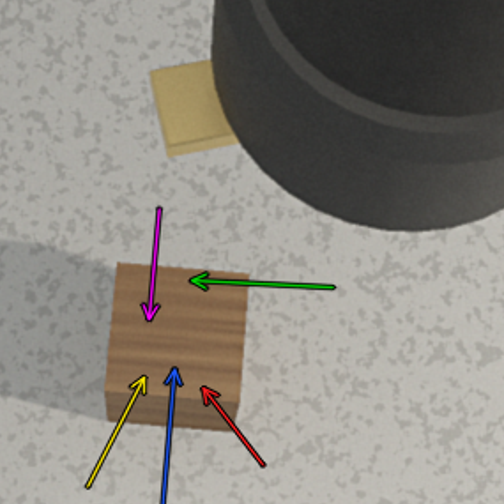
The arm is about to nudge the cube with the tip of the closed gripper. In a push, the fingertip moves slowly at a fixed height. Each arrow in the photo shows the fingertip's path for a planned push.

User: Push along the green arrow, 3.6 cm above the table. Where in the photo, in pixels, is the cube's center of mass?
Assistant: [176, 349]

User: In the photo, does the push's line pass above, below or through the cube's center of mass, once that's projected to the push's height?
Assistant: Above it

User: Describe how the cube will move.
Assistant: It slides, and turns counterclockwise by about 40° (seen from above).
